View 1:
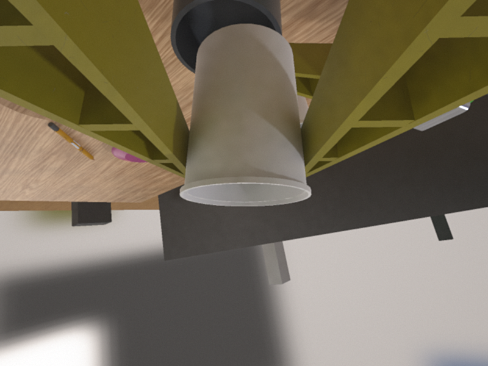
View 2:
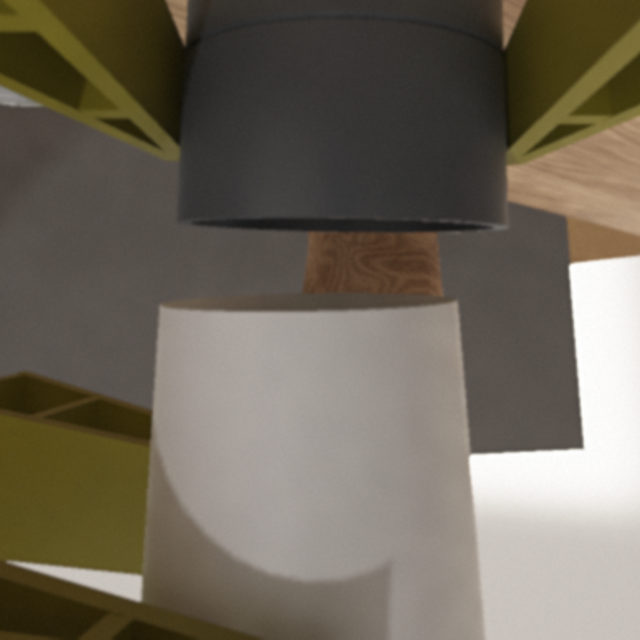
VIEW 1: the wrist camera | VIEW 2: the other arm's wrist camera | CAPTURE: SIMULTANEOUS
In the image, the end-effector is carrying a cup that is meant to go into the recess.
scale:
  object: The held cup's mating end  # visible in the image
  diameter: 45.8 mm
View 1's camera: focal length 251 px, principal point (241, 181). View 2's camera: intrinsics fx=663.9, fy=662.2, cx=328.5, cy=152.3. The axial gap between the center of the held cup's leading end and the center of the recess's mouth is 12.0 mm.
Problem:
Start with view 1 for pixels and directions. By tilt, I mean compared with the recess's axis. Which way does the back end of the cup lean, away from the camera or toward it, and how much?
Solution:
Away from the camera, 2 degrees.

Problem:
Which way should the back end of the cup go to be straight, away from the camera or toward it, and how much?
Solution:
Toward the camera, 2 degrees.

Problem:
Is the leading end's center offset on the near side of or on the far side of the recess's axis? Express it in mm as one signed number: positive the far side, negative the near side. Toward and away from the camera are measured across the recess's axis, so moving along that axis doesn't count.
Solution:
-2.9

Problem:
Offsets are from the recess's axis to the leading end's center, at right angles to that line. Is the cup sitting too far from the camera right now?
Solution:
No

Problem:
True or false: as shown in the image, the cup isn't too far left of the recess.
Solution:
True

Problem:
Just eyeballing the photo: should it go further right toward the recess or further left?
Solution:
It should go further left.
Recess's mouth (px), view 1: (227, 47)
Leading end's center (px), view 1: (244, 63)
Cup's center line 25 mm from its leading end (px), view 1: (244, 110)
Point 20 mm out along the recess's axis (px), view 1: (226, 81)
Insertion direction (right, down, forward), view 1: [0.00, -0.96, 0.27]
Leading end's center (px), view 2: (309, 300)
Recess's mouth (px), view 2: (341, 226)
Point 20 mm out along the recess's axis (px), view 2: (339, 346)
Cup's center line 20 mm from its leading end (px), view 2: (310, 433)
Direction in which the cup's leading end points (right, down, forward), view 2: [-0.01, -0.99, 0.16]
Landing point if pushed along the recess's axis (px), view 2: (310, 224)
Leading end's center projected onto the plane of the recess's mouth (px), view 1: (244, 43)

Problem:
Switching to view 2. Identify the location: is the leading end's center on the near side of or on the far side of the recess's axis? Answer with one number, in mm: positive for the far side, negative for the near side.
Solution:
-7.7

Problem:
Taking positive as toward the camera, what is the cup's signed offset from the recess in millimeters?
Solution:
+7.7 mm

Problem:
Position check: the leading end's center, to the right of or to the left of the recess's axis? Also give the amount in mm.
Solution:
Left, 5.1 mm
